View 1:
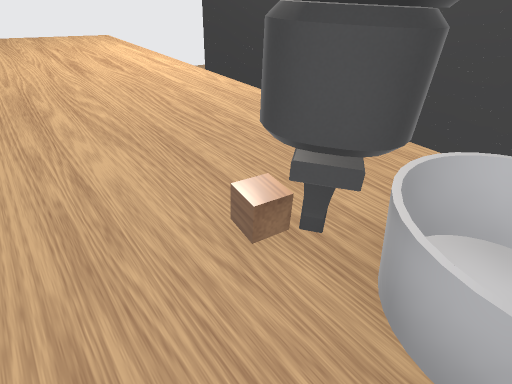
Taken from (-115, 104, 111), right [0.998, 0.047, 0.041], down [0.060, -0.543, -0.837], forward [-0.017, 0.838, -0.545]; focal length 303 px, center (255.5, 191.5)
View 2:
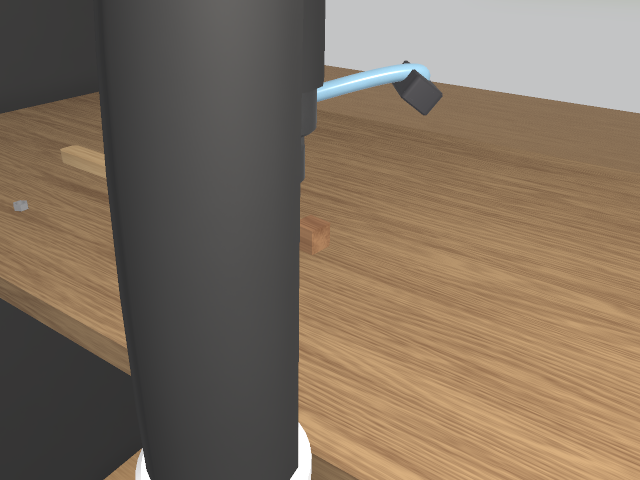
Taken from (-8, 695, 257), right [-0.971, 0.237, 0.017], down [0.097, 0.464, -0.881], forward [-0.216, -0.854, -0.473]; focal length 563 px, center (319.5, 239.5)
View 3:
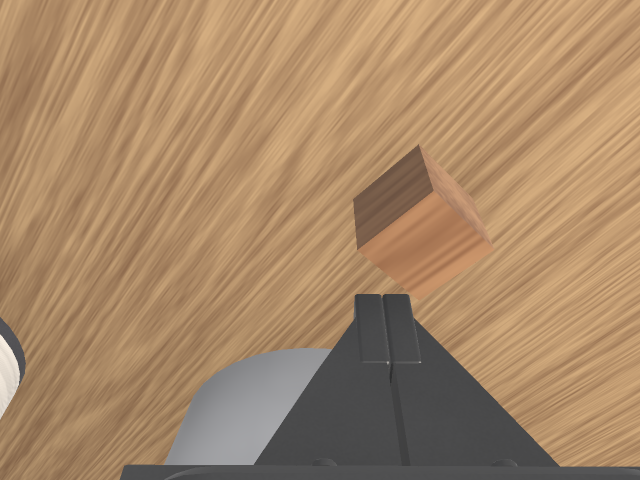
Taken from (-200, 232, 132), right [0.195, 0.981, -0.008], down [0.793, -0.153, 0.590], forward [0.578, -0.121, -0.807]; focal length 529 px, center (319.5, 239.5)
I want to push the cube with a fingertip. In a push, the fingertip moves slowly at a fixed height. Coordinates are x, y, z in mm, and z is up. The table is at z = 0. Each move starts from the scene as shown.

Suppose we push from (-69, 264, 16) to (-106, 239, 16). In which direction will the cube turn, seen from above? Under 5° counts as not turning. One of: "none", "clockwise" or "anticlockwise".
clockwise

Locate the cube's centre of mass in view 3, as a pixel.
(418, 222)

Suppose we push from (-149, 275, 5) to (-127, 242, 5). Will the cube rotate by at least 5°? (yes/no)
yes

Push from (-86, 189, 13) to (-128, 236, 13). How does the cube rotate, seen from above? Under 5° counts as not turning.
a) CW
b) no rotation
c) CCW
a

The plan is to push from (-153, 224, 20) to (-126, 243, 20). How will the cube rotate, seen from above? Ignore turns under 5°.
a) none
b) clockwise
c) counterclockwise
b

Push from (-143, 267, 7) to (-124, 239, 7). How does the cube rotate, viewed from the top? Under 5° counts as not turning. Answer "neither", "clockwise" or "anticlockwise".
anticlockwise

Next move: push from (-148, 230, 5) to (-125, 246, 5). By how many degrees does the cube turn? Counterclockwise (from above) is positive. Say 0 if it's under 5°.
-39
